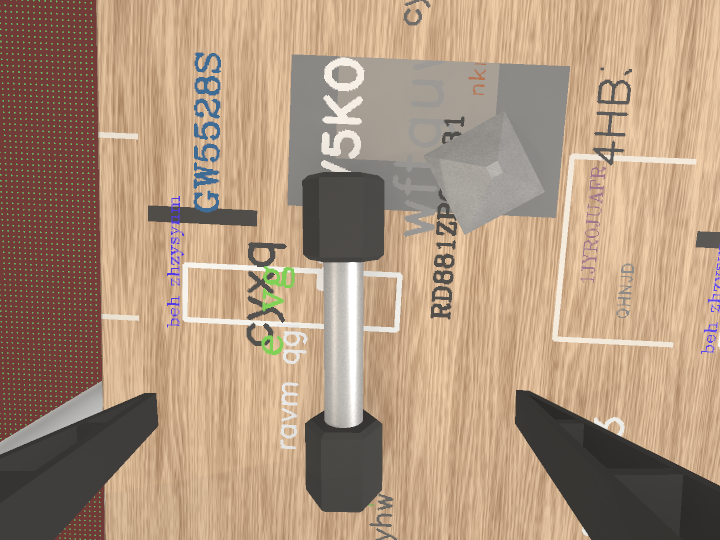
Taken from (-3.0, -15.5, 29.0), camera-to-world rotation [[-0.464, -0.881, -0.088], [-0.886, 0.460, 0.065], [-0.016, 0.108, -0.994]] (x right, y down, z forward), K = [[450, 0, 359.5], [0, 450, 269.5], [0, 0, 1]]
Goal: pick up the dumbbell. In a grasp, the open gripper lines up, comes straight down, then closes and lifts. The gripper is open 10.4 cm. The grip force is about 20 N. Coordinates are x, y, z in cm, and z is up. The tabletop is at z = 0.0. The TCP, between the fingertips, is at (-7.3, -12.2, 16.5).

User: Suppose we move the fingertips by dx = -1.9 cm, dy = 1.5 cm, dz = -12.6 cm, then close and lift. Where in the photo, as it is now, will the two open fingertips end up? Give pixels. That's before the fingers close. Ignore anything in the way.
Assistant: (253, 357) and (434, 355)

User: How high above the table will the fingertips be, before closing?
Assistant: 3.9 cm

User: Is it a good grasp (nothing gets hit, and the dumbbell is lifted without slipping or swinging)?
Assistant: No.

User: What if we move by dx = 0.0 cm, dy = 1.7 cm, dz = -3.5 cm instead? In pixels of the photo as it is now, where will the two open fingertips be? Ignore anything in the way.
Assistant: (161, 390) and (442, 388)

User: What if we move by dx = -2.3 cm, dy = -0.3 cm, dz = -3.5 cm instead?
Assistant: (239, 420) and (519, 418)

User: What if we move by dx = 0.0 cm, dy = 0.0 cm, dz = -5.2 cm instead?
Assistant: (216, 355) and (473, 353)
